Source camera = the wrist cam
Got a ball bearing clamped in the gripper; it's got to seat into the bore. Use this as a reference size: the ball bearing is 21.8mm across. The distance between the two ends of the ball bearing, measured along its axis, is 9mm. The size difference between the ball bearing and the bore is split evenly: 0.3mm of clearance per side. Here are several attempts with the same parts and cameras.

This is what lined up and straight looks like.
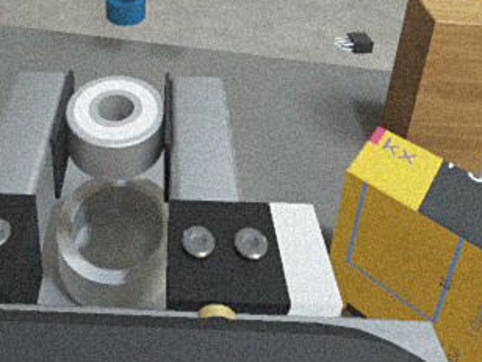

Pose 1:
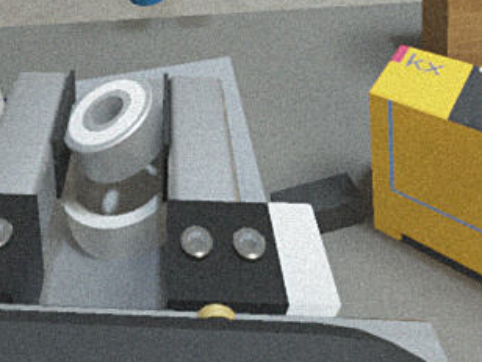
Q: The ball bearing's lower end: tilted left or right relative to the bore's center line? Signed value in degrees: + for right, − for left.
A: 12
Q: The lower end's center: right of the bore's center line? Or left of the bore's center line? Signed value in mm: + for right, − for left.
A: 3
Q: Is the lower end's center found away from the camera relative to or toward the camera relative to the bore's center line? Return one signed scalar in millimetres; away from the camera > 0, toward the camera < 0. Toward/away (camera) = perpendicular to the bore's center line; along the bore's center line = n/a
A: -3
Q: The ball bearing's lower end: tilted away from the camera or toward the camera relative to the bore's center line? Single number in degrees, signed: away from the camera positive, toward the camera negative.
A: -3

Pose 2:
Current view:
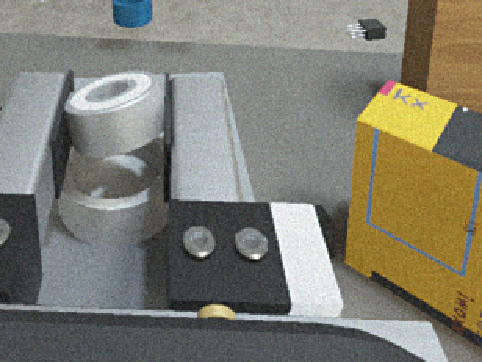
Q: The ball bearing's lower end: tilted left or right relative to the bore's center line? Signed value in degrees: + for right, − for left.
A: 9
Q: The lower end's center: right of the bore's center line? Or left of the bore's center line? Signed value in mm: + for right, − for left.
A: 2
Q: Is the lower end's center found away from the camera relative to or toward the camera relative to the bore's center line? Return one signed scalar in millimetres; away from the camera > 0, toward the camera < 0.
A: -5
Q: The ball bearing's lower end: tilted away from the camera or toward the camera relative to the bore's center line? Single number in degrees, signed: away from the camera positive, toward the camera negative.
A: -15

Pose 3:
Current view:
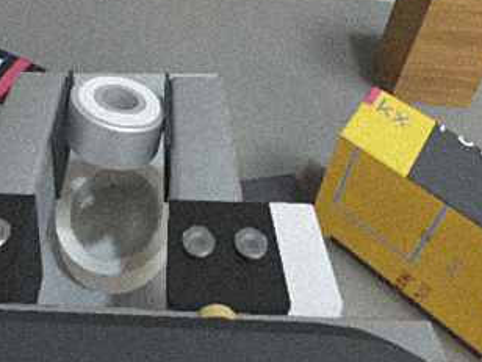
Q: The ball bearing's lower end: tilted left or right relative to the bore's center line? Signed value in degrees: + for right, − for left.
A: -15
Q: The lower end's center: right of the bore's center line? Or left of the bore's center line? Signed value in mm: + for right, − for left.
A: 0
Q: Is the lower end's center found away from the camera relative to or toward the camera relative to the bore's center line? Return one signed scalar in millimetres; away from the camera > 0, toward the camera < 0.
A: 2
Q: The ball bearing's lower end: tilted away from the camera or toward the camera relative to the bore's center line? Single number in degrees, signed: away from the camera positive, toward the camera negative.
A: -20

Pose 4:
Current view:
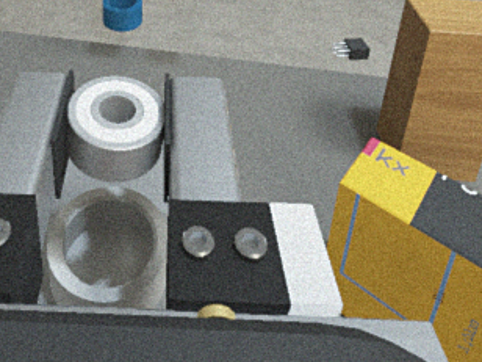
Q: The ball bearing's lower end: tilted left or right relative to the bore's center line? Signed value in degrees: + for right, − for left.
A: -5
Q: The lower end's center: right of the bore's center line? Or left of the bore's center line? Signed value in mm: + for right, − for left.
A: 2
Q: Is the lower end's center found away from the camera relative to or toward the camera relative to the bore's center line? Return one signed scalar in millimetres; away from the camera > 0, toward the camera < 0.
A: 1
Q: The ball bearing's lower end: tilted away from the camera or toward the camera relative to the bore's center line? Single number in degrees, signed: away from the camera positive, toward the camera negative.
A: 2

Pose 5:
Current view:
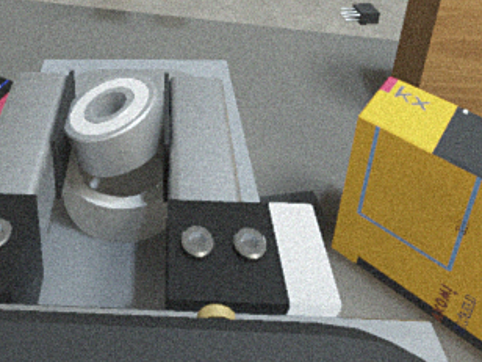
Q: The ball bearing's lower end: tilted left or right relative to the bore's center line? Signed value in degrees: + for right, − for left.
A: 19
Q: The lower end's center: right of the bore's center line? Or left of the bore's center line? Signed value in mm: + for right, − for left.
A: 0
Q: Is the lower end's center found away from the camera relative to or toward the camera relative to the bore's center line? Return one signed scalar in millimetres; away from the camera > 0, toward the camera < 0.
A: -3
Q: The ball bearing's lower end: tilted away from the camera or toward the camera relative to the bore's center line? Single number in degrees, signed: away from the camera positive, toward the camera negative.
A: -6

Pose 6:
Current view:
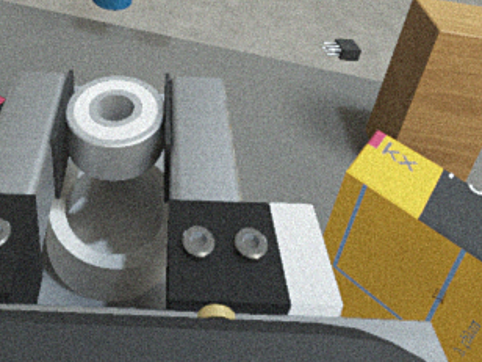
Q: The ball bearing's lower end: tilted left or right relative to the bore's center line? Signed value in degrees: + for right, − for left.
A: 7
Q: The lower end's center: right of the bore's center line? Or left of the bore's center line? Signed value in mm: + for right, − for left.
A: -2
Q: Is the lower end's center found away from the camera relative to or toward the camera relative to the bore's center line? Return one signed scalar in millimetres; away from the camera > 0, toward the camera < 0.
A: 5
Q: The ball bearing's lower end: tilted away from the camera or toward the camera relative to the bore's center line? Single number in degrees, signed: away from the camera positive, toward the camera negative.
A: 0

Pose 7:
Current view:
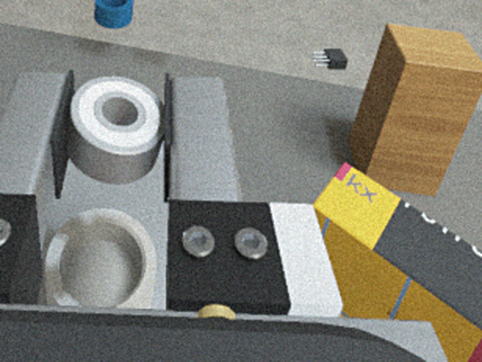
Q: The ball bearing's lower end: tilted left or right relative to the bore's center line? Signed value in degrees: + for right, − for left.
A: -9
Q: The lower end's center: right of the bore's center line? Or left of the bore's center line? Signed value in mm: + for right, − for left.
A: 1
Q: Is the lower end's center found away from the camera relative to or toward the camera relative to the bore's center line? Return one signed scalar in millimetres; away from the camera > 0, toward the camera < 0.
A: -2
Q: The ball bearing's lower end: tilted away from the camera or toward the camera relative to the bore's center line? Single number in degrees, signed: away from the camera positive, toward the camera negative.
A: 0
